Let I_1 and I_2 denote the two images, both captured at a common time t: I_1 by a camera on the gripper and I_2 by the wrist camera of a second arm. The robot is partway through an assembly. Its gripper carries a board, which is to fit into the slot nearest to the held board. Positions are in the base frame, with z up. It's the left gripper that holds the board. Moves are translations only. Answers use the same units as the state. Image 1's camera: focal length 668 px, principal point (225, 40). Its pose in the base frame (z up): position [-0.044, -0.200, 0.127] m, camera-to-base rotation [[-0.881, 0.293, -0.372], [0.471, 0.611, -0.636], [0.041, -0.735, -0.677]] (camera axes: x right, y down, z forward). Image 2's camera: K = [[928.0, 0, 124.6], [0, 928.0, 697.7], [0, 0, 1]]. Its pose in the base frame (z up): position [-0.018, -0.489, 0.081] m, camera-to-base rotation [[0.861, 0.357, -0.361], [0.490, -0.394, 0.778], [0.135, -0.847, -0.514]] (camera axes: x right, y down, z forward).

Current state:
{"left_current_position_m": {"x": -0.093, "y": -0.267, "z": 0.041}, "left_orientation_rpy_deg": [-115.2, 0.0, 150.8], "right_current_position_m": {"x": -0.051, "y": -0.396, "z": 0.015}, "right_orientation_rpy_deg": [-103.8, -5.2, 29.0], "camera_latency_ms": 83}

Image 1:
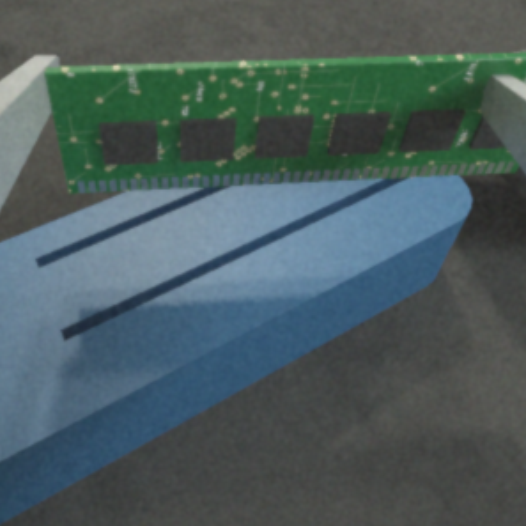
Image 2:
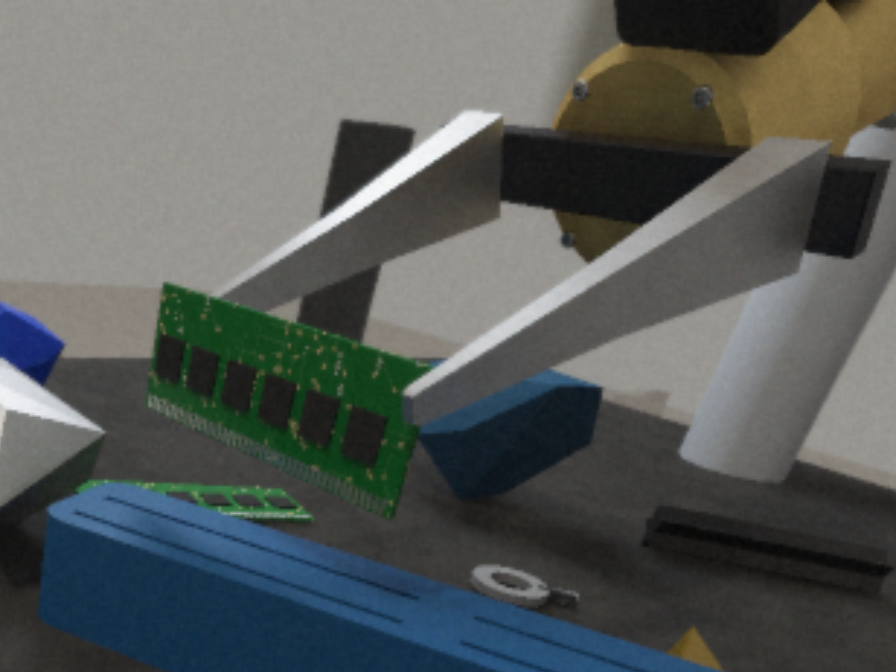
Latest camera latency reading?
83 ms

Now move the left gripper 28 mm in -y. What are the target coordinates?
{"x": -0.093, "y": -0.295, "z": 0.041}
